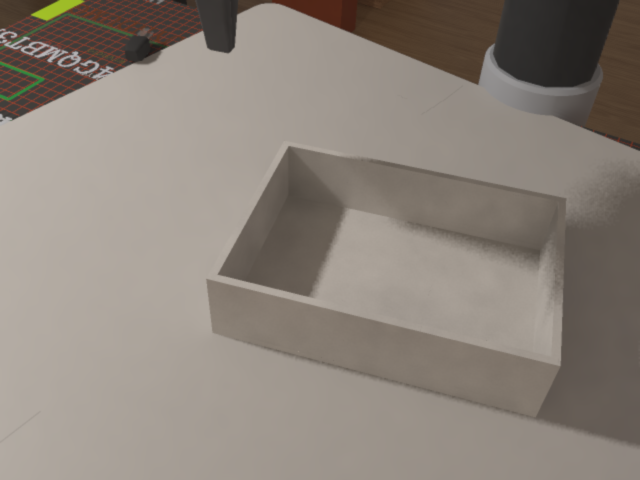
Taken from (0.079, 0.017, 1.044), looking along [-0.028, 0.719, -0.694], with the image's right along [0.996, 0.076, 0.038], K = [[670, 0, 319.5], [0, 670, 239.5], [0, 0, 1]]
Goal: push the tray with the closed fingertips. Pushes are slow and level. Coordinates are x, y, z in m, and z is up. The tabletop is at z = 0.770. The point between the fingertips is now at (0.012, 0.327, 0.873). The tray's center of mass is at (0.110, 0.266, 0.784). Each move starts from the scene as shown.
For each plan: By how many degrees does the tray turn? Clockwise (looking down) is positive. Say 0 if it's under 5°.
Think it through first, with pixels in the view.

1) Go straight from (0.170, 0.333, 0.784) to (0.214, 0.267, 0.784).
Center of mass: (394, 272)
Path: (491, 198) to (589, 284)
Looking along the push, its line passes 0.087 m left of the center of mass.
Pushing on the left turns it clockwise.
Answer: 21

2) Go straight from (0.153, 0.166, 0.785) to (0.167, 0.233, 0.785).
Center of mass: (394, 272)
Path: (496, 447) to (509, 326)
Looking along the push, its line passes 0.062 m right of the center of mass.
Pushing on the right turns it counterclockwise.
Answer: -21

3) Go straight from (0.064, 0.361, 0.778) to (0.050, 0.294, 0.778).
Center of mass: (394, 272)
Path: (320, 165) to (288, 233)
Looking along the push, its line passes 0.065 m right of the center of mass.
Pushing on the right turns it counterclockwise.
Answer: -24
